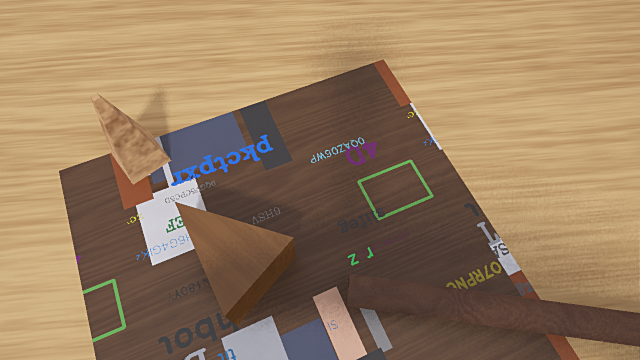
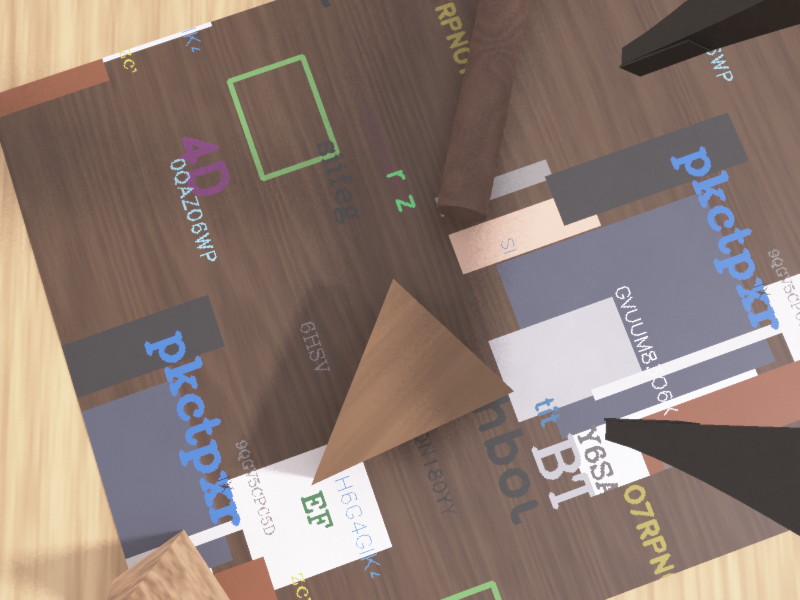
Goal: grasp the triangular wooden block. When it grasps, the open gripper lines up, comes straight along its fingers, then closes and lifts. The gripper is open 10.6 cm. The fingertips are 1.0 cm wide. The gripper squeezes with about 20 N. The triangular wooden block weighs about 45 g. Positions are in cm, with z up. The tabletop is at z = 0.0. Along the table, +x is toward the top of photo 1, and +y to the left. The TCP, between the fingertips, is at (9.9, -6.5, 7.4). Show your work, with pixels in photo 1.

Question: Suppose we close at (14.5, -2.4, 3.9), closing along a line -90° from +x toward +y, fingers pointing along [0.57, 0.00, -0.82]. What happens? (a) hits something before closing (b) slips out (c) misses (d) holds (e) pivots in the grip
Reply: Open fingertips: (138, 278) and (335, 279)
Their height above the table: 3.9 cm
Way in: clear.
The fingers overlap it by 0.5 cm from their tips.
They meet a corner or a slope.
That's too steep for friction to hold.
Answer: b
